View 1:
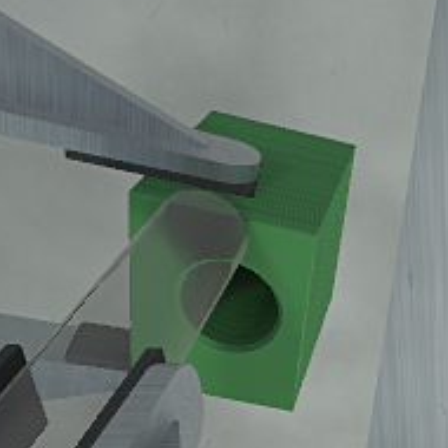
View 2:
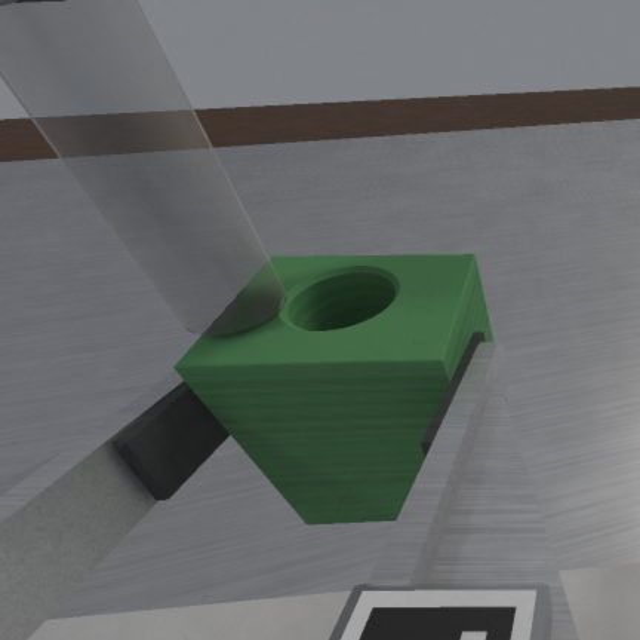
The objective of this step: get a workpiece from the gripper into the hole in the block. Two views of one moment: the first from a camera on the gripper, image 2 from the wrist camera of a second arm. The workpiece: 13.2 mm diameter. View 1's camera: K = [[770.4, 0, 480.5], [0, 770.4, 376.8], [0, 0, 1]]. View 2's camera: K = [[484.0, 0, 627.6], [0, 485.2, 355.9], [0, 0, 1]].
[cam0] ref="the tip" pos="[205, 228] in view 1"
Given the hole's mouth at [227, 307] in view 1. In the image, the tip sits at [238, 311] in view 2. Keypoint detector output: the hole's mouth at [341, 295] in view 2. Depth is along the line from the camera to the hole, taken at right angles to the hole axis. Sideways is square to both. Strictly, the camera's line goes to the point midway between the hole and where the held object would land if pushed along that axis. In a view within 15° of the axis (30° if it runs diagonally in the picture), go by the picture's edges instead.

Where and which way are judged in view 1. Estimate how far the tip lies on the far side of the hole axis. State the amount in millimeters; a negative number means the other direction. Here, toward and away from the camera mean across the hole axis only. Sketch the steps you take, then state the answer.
View 1: tip at [205, 228], hole at [227, 307]
View 2: tip at [238, 311], hole at [341, 295]
Let g be the gap along the axis, d the offset away from view 1's camera, and s the offset to the right in view 1
s ≈ -8.9 mm
In view 1 it looks -8.8 mm out along the axis: 0.57 g + 0.82 d + 0.05 s = -8.8
In view 2 it looks 2.1 mm out along the axis: 0.86 g - 0.42 d + 0.3 s = 2.1
Solving: g = 0.4 mm, d = -10.5 mm
Answer: -10.5
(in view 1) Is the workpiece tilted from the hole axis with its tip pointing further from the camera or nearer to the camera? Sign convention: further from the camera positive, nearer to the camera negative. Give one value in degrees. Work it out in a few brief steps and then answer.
If it were straight, the workpiece would be seen about 31° from end-on
It's seen about 33° from end-on
Its tail end leans 33 - 31 = 2° further from the camera, so its tip points nearer to the camera
Answer: -2
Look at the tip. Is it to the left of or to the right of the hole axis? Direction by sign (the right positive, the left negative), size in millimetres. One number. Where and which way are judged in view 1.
-8.9
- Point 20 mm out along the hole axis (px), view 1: [187, 379]
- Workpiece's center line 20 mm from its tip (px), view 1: [157, 297]
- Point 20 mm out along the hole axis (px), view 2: [282, 168]
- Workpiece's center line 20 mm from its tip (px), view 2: [157, 178]
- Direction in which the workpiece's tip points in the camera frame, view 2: [-0.06, 0.73, 0.68]
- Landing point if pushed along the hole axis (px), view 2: [239, 313]
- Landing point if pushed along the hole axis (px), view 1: [206, 227]
